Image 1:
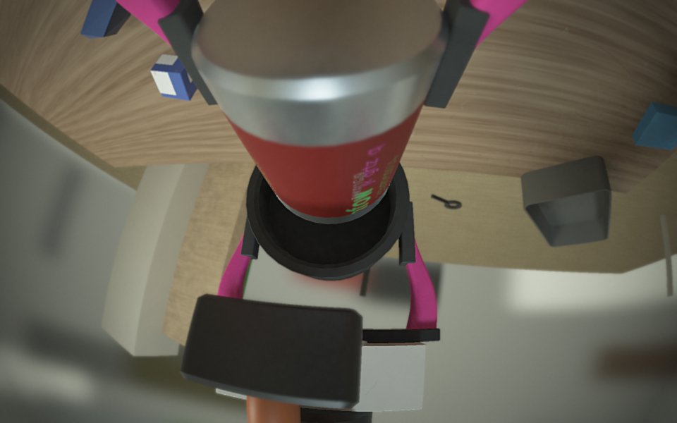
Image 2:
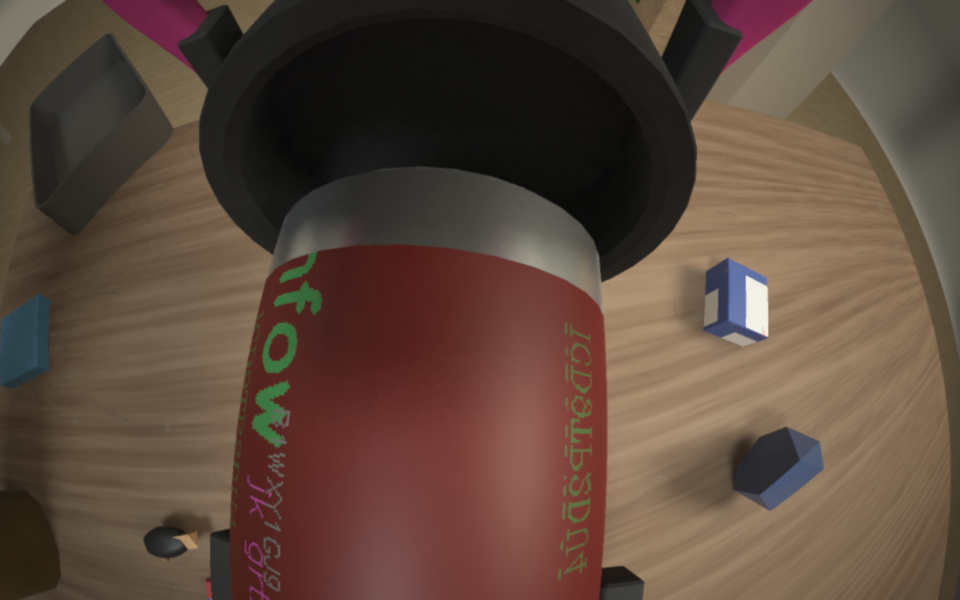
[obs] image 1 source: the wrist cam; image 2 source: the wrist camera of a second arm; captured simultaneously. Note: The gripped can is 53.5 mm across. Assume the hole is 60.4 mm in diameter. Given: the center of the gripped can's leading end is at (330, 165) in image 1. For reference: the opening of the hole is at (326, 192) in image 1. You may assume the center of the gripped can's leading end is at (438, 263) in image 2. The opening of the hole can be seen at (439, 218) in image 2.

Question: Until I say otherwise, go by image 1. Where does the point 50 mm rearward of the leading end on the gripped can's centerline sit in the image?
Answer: (323, 86)
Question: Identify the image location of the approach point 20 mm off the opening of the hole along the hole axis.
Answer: (322, 172)
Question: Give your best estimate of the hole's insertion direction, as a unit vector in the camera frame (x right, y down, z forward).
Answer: [0.03, 0.28, 0.96]
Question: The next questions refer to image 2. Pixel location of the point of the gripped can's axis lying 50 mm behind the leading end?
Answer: (414, 569)
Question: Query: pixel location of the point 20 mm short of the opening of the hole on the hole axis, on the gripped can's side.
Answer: (427, 355)
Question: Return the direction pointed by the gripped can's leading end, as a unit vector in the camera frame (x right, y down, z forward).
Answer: [0.05, -0.93, 0.37]
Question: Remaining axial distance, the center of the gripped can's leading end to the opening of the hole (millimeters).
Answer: 0.9 mm
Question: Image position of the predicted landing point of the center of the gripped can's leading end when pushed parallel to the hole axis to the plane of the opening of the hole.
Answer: (438, 258)
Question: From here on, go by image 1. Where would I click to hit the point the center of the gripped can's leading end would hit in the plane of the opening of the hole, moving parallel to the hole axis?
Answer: (330, 166)
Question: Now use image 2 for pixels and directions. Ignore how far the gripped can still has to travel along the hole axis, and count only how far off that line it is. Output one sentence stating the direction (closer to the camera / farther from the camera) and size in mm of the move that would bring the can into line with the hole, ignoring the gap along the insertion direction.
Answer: Move it 12.3 mm closer to the camera.
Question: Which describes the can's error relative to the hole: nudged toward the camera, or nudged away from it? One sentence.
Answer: It's nudged away from the camera.
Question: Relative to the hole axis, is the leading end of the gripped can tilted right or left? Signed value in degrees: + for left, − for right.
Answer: -1
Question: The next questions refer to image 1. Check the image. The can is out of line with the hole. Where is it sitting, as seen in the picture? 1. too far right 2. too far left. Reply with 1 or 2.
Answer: 1
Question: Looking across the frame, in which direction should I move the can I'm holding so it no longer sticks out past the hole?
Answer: To the left.
